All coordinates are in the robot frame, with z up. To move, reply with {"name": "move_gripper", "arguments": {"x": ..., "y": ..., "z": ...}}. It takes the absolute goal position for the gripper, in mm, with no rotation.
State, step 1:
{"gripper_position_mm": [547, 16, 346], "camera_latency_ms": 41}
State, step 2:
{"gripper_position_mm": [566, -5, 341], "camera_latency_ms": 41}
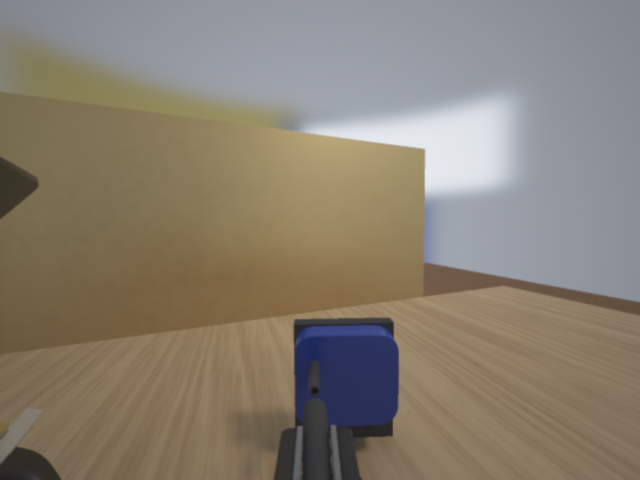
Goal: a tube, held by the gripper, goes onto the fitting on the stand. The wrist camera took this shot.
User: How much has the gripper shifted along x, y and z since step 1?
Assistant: [19, -21, -5]
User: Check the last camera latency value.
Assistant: 41 ms
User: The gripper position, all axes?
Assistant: [566, -5, 341]
